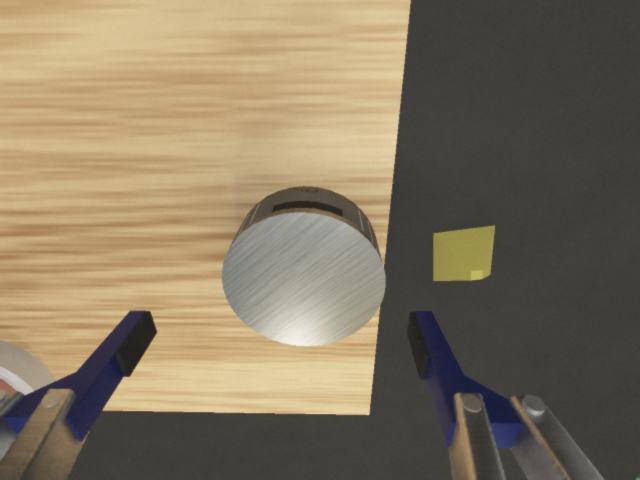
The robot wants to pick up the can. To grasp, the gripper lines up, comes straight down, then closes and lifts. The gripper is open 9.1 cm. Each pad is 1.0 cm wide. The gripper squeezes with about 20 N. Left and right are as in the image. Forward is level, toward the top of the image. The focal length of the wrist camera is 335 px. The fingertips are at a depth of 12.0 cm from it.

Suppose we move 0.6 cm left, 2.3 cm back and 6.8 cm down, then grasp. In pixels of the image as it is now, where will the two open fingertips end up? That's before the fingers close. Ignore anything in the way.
(207, 268) and (366, 268)

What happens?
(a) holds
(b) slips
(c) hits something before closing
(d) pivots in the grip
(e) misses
c

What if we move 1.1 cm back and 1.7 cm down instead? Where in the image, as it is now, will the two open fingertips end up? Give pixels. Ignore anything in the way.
(179, 313) and (396, 313)

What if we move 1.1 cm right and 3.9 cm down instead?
(216, 263) and (415, 263)

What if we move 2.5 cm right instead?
(223, 322) and (480, 323)

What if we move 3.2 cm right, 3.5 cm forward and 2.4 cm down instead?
(246, 207) and (493, 205)
